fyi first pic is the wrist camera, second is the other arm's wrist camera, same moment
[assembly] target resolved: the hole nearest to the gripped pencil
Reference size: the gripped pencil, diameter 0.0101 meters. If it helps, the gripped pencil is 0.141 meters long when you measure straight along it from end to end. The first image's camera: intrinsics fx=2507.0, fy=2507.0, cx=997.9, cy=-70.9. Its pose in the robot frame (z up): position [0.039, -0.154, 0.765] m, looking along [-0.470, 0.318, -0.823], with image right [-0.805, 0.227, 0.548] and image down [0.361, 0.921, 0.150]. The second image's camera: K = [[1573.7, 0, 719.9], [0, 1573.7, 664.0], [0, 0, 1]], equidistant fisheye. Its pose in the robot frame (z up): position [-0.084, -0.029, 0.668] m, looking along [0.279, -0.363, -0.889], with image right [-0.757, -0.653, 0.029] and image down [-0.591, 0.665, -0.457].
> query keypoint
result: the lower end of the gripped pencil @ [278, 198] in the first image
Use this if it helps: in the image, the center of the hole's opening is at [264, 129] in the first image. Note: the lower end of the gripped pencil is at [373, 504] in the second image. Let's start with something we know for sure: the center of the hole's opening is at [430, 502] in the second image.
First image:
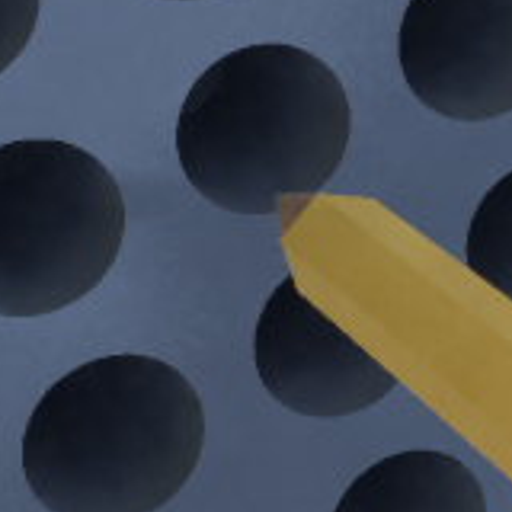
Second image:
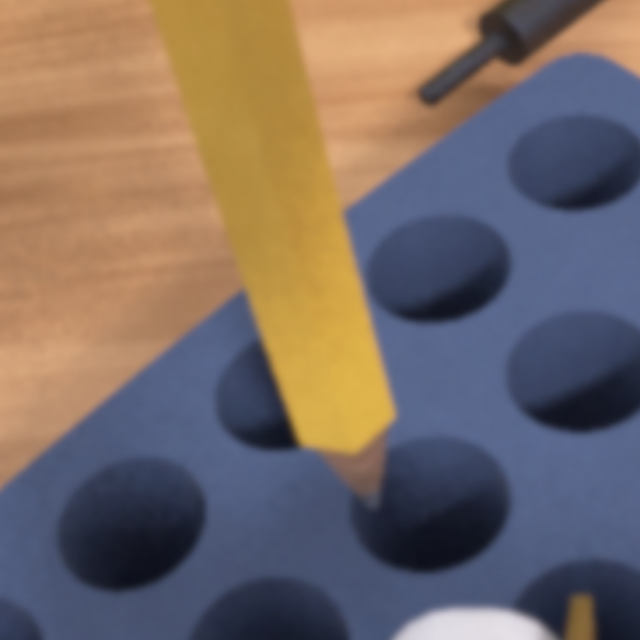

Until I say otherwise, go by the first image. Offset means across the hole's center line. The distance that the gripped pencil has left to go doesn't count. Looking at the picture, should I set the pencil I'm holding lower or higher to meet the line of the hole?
higher
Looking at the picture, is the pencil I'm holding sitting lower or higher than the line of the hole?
lower
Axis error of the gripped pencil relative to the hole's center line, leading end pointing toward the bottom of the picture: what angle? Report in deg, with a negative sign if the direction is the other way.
-1
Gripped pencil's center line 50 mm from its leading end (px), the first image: [484, 364]
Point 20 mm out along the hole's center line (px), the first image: [335, 178]
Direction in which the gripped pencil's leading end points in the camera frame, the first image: [-0.55, -0.17, 0.82]
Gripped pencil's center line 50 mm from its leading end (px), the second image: [260, 136]
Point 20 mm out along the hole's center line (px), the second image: [402, 381]
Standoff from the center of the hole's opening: 4.2 mm
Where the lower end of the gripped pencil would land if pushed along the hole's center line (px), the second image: [379, 527]
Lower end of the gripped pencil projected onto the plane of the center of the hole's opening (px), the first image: [265, 187]
